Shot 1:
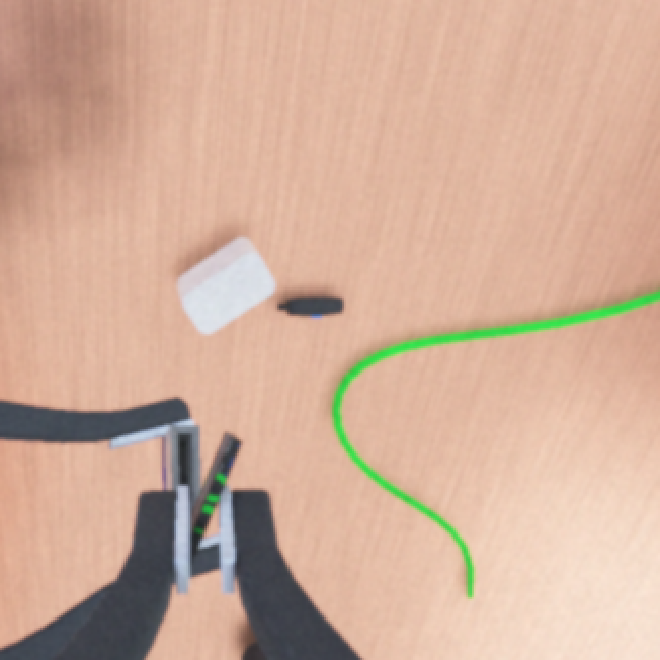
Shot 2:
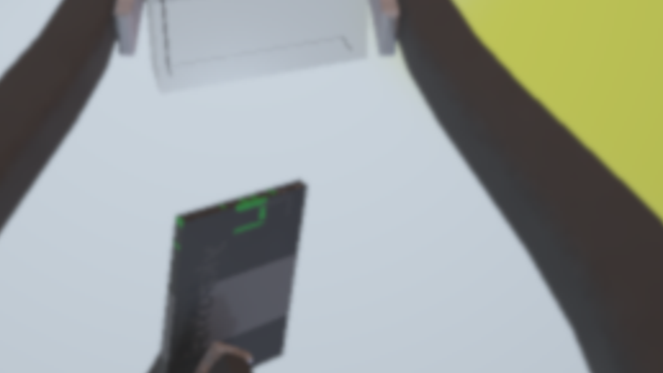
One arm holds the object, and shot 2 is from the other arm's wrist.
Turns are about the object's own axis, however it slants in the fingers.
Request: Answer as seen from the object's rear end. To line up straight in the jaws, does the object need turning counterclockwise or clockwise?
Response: Counterclockwise
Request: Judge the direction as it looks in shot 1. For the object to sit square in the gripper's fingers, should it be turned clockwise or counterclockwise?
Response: Counterclockwise
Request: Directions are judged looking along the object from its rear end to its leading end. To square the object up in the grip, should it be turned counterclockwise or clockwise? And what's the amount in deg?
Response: 22.8 degrees counterclockwise
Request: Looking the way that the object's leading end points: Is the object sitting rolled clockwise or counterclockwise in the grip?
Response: Clockwise
